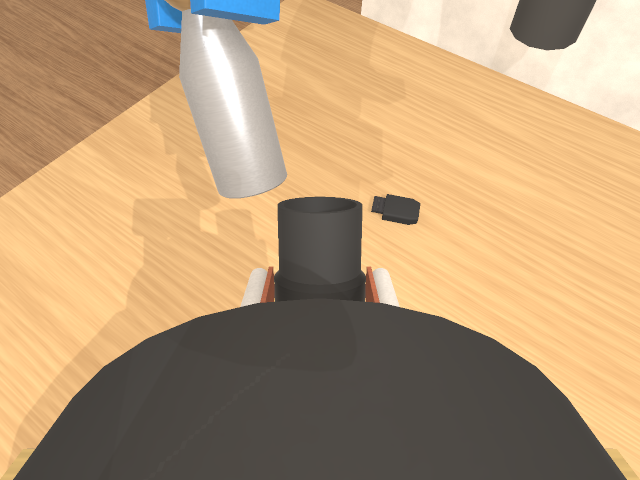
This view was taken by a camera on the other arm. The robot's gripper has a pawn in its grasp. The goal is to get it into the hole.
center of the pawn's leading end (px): (253, 184)
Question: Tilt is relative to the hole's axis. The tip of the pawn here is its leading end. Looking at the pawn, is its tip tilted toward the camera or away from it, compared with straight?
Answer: away
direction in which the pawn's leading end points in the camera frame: [0.20, 0.86, 0.47]
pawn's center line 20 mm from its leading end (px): (233, 115)
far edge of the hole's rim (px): (317, 197)
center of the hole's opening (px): (319, 204)
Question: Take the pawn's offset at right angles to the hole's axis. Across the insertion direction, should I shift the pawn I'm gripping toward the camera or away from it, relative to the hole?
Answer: I should shift it toward the camera.
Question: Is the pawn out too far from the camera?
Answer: Yes
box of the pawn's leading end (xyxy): [220, 171, 285, 198]
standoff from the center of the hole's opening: 5 mm
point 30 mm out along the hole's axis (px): (319, 91)
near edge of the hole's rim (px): (323, 212)
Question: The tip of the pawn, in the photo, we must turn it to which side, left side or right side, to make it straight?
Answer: left
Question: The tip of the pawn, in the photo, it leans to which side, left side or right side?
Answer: right
